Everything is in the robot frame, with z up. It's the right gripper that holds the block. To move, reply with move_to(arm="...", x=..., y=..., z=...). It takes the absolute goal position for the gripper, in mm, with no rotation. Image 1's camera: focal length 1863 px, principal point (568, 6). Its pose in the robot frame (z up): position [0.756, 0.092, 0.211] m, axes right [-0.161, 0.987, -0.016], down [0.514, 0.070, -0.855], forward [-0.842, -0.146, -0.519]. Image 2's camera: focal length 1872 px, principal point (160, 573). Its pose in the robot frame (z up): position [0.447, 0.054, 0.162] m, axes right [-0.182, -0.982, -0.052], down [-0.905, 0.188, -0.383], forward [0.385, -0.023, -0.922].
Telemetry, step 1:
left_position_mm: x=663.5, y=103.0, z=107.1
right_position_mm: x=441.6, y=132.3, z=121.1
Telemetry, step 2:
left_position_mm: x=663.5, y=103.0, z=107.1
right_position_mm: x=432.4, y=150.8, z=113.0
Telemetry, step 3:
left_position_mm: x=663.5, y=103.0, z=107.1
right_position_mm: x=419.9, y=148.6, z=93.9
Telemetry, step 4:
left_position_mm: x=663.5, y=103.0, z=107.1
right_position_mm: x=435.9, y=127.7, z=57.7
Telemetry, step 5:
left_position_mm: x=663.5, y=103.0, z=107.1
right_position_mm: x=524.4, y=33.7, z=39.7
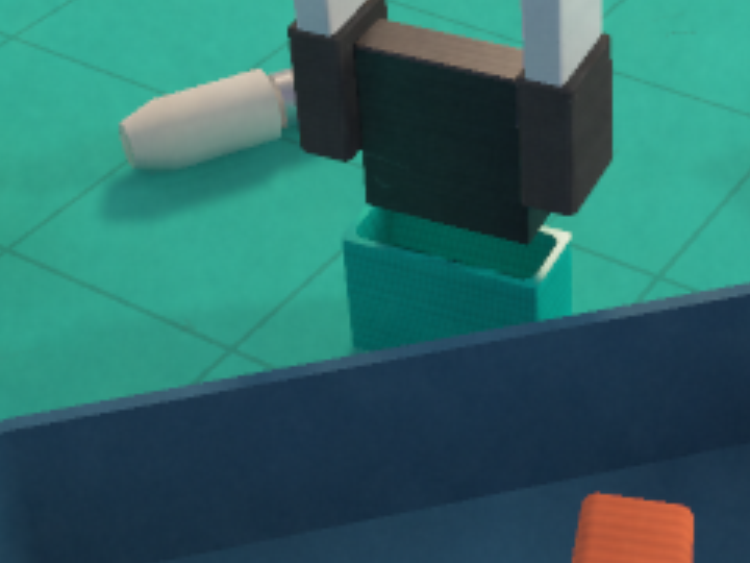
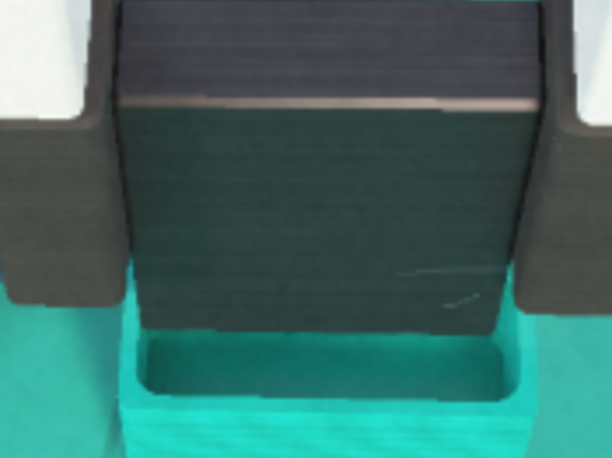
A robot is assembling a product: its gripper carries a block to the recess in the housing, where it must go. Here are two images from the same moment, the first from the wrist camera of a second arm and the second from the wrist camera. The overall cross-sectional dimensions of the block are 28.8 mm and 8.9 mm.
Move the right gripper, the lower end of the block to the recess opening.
move_to(arm="right", x=523.3, y=32.9, z=33.7)
